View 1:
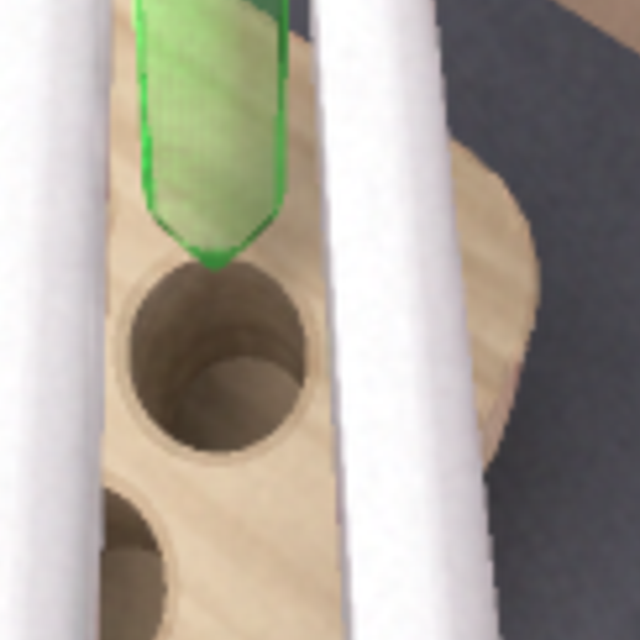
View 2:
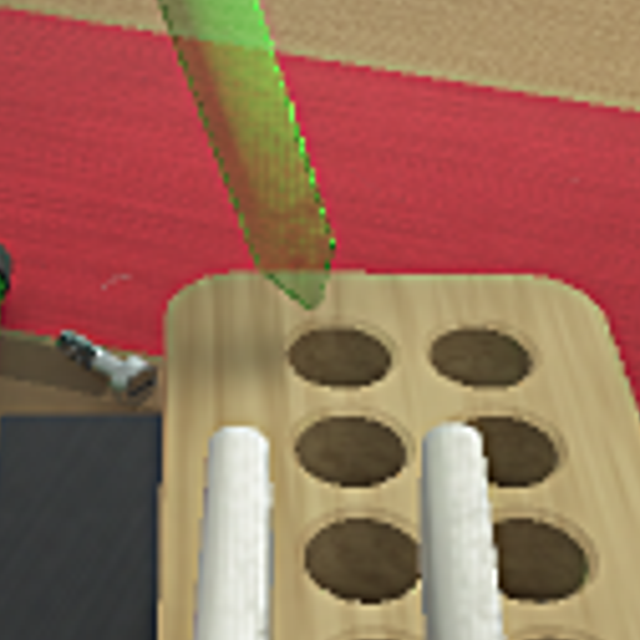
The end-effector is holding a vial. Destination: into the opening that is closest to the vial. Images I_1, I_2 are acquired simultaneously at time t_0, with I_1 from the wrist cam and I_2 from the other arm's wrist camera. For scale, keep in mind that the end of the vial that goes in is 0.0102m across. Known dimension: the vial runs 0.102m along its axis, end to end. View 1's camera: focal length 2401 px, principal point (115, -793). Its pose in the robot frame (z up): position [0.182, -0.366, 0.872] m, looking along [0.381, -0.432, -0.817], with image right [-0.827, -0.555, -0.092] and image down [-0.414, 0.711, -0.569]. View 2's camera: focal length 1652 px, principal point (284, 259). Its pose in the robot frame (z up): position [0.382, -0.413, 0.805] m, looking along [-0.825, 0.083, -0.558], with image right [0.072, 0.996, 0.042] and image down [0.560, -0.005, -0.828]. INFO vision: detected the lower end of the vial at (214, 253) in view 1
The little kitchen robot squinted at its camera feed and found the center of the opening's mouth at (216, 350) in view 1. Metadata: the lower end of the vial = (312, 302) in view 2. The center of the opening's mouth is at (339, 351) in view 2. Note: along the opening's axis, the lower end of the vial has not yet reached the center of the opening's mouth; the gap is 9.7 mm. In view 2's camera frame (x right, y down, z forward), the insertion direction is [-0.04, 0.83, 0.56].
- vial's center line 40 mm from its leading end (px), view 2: (227, 55)
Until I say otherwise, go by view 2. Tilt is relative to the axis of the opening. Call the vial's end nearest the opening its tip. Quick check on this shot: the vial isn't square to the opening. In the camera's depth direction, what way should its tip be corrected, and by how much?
Toward the camera, 10°
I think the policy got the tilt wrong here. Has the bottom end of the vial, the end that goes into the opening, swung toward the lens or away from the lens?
away
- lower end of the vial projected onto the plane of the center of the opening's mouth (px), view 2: (308, 362)
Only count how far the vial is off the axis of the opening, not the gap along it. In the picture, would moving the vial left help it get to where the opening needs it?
No
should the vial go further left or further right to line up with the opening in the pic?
further right
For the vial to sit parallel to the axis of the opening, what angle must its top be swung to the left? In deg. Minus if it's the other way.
-16
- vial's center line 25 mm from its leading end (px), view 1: (211, 49)
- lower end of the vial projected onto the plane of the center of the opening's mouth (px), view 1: (222, 279)
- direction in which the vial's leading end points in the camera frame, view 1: [0.03, 0.81, 0.59]
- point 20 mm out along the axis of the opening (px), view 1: (200, 298)
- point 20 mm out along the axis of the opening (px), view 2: (349, 224)
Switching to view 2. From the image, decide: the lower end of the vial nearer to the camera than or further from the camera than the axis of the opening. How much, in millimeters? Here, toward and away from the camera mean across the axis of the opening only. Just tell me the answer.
nearer, 2.9 mm
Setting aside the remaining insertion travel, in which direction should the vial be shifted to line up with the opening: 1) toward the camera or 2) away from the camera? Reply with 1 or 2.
2
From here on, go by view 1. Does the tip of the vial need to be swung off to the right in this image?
Yes.
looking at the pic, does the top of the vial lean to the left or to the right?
right
